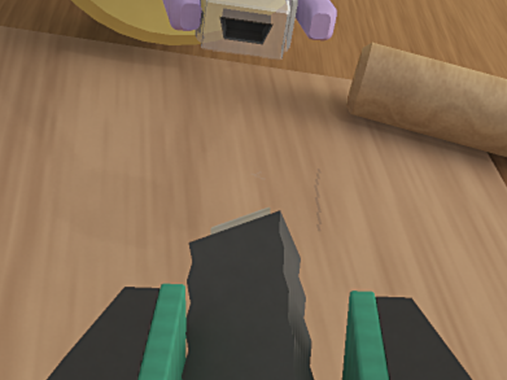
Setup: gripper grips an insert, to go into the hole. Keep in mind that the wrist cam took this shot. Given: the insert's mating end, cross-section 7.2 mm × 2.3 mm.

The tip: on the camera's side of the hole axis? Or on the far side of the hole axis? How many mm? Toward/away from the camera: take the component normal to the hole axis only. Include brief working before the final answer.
Tip at [243, 224], hole at [244, 31]
Gap along the axis ≈ 64.6 mm
Pushed straight in, it lands at [253, 32]
Its miss has a component of 1.1 px away from the camera
Scale that way ≈ 5.75 px/mm
Offset = 1.1 / 5.75 = 0.2 mm
Answer: 0.2 mm to the far side
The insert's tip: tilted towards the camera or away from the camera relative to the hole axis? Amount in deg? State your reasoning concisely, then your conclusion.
If it were straight, the insert would be seen about 30° from end-on
It's seen about 31° from end-on
Its rear end leans 31 - 30 = 1° away from the camera, so its tip points towards the camera
Answer: 1° towards
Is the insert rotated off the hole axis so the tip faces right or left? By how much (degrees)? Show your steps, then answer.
Tip at [243, 224]
20 mm back along its center line: [248, 331]
If it were straight, that would be at [238, 330]
The difference has a component of 9.6 px right
At about 10.45 px/mm, that's 9.6 / 10.45 = 0.9 mm
Its rear end leans asin(0.9 / 20) = 3° that way, so its tip points left
Answer: 3° left
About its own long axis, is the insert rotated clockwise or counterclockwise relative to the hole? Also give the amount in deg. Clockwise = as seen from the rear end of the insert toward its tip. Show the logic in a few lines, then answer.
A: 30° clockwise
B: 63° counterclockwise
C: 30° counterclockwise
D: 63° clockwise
Across its tip, its midline runs from [215, 234] to [272, 214]
Matched to the hole, that would run from [213, 221] to [274, 228]
So it's rolled about 30° counterclockwise
Answer: C
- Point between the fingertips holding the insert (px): [265, 339]
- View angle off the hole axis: 19°
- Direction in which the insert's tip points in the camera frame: [0.00, -0.57, 0.82]
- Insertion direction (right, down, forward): [0.04, -0.56, 0.82]
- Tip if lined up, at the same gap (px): [231, 222]
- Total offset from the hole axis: 1.4 mm
